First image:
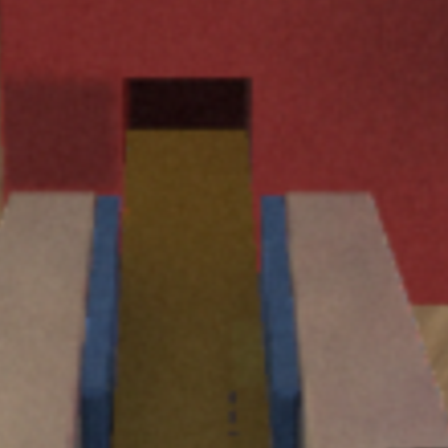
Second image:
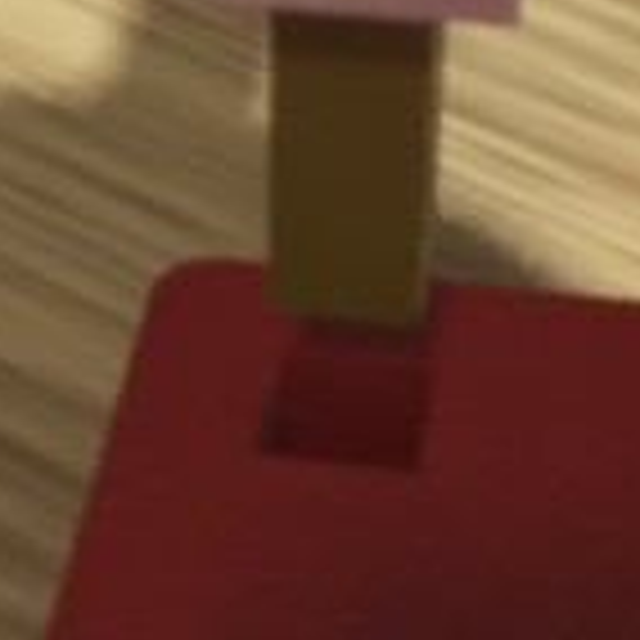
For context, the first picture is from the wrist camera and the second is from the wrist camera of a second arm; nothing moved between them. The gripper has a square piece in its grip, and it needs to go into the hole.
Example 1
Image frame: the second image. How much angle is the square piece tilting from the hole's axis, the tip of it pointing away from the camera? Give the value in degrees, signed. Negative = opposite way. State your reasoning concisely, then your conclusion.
If it were straight, the square piece would be seen about 53° from end-on
It's seen about 52° from end-on
Its tail end leans 53 - 52 = 1° towards the camera, so its tip points away from the camera
So: 1
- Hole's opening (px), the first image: [187, 139]
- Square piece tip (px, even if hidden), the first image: [186, 184]
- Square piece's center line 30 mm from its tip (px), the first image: [189, 374]
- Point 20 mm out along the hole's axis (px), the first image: [187, 247]
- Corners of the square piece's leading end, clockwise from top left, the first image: [133, 134], [240, 134], [239, 234], [134, 234]
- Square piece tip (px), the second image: [351, 278]
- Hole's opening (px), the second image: [345, 410]
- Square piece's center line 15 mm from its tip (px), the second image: [360, 40]
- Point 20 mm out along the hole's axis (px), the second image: [356, 107]
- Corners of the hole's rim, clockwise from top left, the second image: [277, 351], [436, 368], [417, 472], [251, 454]
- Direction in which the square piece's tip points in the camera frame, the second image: [0.01, 0.77, 0.64]
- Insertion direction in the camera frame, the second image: [0.01, 0.78, 0.63]
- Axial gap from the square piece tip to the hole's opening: 9.1 mm
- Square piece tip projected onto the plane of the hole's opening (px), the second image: [346, 410]
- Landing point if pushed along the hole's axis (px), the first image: [186, 138]
